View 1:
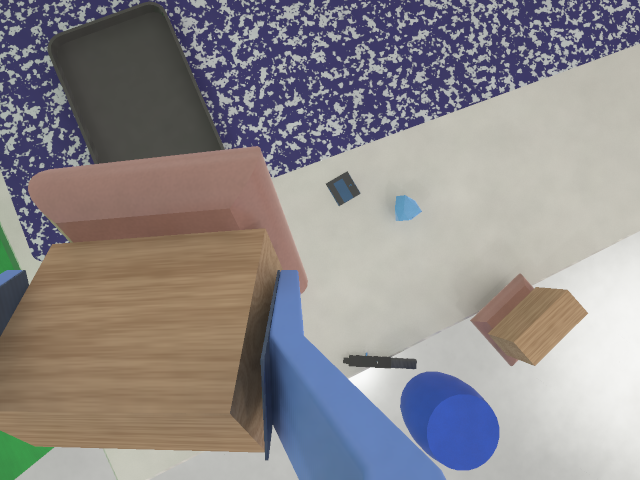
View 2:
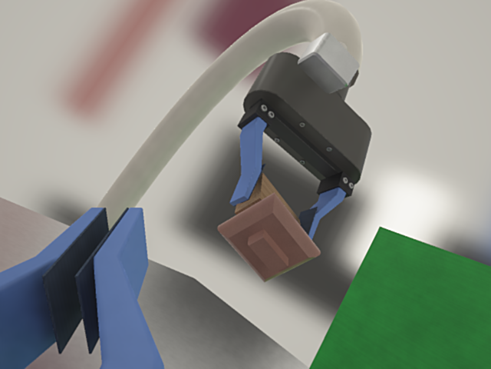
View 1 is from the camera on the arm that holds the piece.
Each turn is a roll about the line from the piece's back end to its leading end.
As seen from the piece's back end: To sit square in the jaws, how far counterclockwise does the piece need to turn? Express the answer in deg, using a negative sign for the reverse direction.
-11.4
